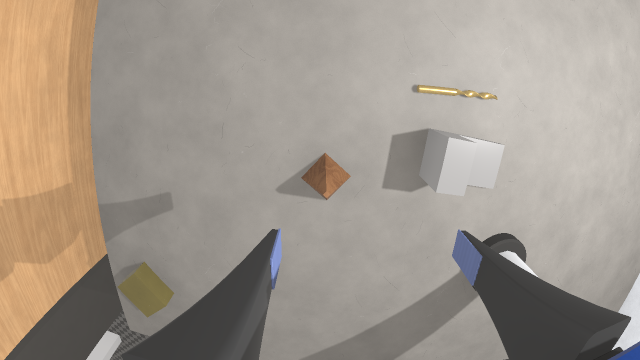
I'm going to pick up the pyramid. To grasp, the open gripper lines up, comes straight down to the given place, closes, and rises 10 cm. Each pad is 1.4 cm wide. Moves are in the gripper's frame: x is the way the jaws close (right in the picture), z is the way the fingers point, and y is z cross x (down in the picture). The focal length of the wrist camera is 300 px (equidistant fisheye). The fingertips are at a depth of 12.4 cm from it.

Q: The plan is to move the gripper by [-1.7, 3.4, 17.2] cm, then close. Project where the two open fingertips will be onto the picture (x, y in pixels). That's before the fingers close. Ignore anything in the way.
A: [286, 185] and [363, 187]

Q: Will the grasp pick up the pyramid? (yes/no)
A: yes

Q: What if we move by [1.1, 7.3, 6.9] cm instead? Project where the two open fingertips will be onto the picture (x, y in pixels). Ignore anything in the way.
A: [310, 281] and [412, 280]

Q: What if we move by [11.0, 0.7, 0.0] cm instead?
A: [507, 251] and [596, 241]

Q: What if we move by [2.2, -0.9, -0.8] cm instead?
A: [336, 234] and [508, 231]

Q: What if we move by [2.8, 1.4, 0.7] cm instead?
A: [344, 262] and [490, 257]

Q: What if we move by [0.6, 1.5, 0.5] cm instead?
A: [297, 266] and [455, 264]

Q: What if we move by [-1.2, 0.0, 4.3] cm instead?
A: [269, 202] and [406, 206]

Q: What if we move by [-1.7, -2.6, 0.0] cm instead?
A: [237, 183] and [429, 188]
